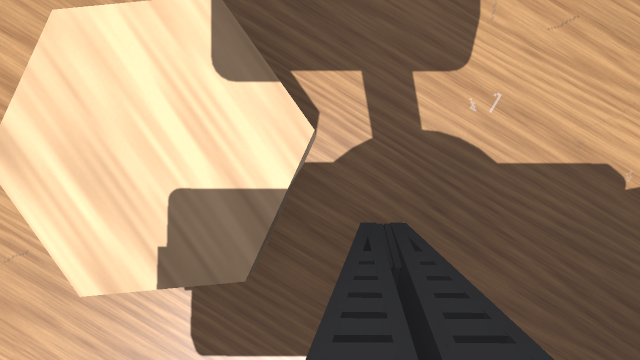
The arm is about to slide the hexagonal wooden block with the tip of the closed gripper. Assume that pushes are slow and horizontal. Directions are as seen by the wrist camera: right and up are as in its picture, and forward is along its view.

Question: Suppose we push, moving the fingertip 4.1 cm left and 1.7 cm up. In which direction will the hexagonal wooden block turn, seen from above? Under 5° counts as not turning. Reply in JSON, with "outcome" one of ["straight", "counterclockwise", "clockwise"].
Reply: {"outcome": "straight"}

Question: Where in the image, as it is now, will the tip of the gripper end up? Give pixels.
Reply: (239, 180)

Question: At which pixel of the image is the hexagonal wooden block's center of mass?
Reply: (163, 148)

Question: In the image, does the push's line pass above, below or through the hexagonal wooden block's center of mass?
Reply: Through it
